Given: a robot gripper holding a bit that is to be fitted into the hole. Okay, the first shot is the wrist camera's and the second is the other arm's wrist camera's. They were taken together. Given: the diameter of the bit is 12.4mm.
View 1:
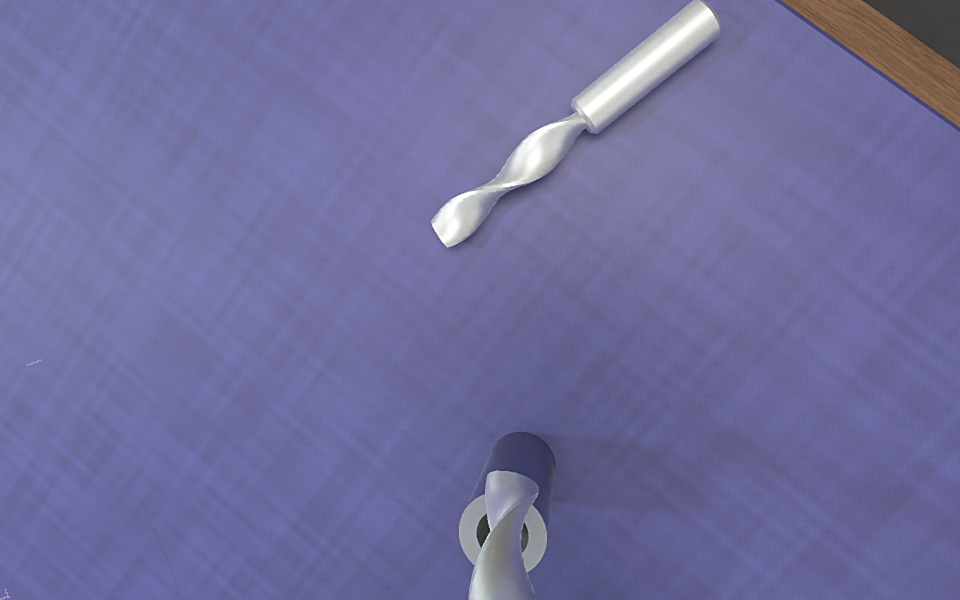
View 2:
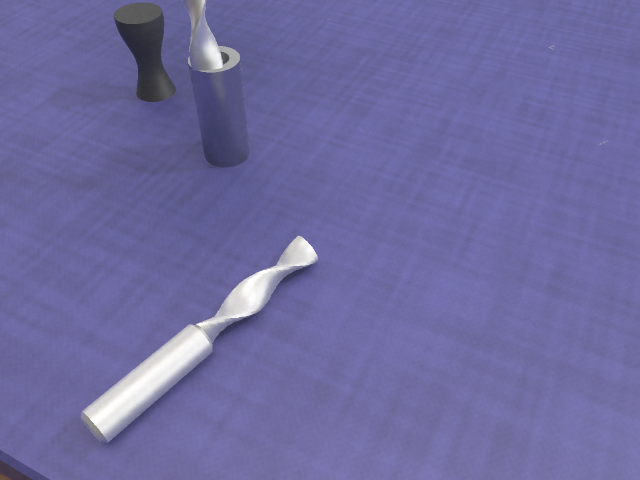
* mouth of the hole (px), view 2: (214, 58)
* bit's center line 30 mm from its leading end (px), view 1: (503, 584)
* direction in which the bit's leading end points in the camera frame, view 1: [0.11, -0.35, 0.93]
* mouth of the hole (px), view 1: (502, 534)
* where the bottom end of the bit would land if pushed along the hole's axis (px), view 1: (514, 475)
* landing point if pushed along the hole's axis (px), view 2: (209, 78)
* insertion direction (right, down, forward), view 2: [0.00, 0.69, 0.73]

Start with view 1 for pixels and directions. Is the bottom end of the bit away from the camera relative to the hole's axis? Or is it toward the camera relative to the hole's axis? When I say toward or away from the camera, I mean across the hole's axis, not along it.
toward

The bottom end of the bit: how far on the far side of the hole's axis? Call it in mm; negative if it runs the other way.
-15
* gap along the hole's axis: 4 mm
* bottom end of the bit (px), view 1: (512, 482)
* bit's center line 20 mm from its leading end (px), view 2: (197, 14)

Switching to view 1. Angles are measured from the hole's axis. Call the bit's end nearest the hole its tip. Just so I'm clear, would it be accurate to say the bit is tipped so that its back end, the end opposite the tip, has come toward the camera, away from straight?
No

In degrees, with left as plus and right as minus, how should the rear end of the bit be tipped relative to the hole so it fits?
+7°

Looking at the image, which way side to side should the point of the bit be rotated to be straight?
Right
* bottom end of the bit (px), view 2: (207, 68)
